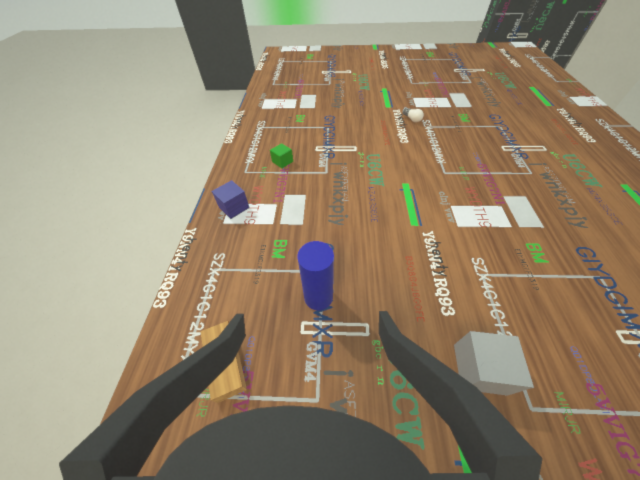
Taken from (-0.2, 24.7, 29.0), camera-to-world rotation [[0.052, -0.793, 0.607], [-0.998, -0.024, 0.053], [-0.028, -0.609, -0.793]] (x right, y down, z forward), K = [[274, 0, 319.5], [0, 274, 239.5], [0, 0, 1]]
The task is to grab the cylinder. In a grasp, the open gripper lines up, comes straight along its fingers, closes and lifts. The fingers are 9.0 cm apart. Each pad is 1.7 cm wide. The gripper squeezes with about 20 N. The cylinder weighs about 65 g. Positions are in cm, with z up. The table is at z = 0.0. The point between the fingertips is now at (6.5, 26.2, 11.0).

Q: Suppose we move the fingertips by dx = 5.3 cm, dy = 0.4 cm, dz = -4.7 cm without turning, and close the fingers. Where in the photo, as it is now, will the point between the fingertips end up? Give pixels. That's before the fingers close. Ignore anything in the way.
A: (313, 286)

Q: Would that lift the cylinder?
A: No

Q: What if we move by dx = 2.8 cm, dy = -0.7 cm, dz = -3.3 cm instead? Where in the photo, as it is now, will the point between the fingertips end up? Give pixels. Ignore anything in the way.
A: (324, 305)

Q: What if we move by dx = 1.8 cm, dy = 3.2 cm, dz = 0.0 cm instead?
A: (269, 297)

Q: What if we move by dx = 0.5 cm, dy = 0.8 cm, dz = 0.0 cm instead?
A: (299, 315)

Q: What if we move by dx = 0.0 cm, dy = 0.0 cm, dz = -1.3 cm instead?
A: (312, 330)
